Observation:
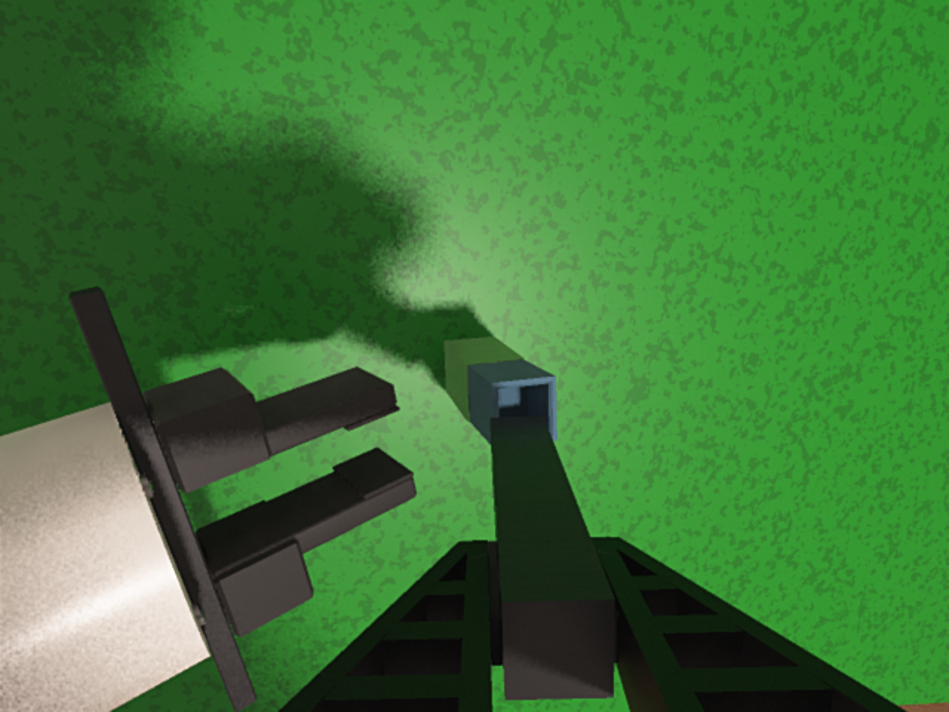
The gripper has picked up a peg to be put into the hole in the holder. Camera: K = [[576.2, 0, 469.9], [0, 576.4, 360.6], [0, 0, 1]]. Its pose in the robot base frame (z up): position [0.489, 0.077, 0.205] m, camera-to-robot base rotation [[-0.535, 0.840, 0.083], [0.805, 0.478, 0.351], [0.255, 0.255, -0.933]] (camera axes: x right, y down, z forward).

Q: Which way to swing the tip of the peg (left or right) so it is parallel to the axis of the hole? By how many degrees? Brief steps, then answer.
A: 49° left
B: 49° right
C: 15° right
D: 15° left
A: Tip at (517, 442)
50 mm back along its center line: (534, 529)
If it were straight, that would be at (604, 524)
The difference has a component of 66.1 px left
At about 4.96 px/mm, that's 66.1 / 4.96 = 13.3 mm
Its tail end leans asin(13.3 / 50) = 15° that way, so its tip points right
=> D
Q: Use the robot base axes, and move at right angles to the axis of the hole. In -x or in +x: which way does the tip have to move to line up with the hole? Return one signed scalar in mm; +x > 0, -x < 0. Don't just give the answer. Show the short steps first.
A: Move right ≈ 4.3 mm, along [-0.54, 0.84, 0.00]
Move down in the image ≈ -6.4 mm, along [0.84, 0.53, 0.08]
x: 4.3 × -0.54 + -6.4 × 0.84 = -7.7 mm
=> -7.7
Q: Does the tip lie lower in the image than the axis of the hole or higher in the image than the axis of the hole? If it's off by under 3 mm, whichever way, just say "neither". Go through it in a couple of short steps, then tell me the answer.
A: Tip at (517, 442), hole at (525, 412)
Gap along the axis ≈ 6.0 mm
Pushed straight in, it lands at (510, 435)
Its miss has a component of 21.9 px down in the image
Scale that way ≈ 3.42 px/mm
Offset = 21.9 / 3.42 = 6.4 mm
=> lower
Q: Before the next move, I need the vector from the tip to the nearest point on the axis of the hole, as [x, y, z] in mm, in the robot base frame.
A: [-7.7, 0.2, -0.5]
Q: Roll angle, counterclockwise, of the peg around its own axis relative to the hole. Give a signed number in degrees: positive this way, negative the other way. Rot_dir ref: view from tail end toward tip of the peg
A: -1
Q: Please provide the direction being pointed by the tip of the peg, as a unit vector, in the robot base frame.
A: [-0.09, 0.27, -0.96]
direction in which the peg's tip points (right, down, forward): [0.02, -0.19, 0.98]
